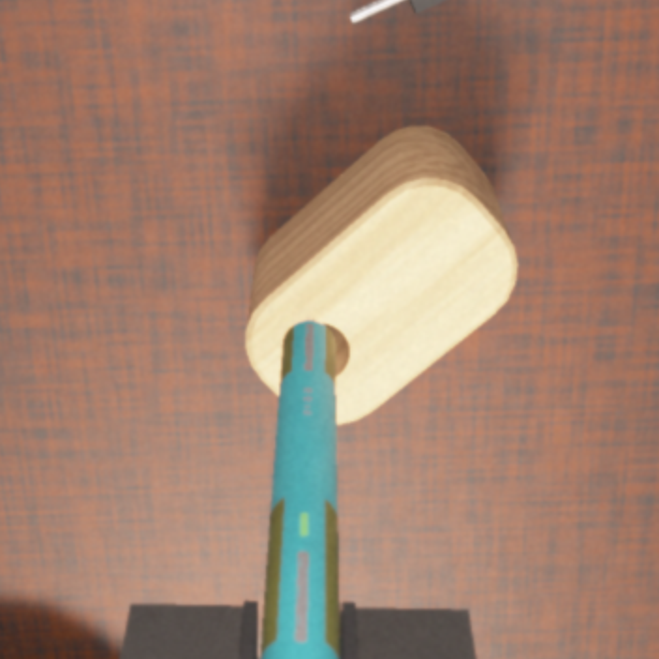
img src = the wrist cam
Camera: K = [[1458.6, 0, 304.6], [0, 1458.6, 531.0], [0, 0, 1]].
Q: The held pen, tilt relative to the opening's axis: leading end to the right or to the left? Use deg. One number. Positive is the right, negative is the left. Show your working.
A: Leading end at (309, 319)
50 mm back along its center line: (305, 462)
If it were straight, that would be at (307, 466)
The difference has a component of 1.6 px to the left
At about 7.96 px/mm, that's 1.6 / 7.96 = 0.2 mm
Its tail end leans asin(0.2 / 50) = 0° that way
Final answer: 0

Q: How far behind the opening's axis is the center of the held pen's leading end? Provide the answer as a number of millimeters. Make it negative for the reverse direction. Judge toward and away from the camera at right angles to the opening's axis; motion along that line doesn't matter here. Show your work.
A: Leading end at (309, 319), opening at (318, 352)
Gap along the axis ≈ 8.4 mm
Pushed straight in, it lands at (310, 299)
Its miss has a component of 52.9 px toward the viewer
Scale that way ≈ 5.78 px/mm
Offset = 52.9 / 5.78 = 9.2 mm
Final answer: -9.2

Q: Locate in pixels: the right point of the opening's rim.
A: (350, 353)

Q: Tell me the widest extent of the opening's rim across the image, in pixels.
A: 65 px

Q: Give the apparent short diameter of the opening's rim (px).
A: 59 px

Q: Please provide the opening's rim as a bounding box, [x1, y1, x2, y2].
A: [285, 322, 350, 382]

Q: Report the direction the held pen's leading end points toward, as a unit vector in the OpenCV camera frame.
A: [0.01, -0.49, 0.87]

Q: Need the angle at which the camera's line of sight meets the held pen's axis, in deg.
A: 21°

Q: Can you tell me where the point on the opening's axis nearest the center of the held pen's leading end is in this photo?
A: (317, 373)
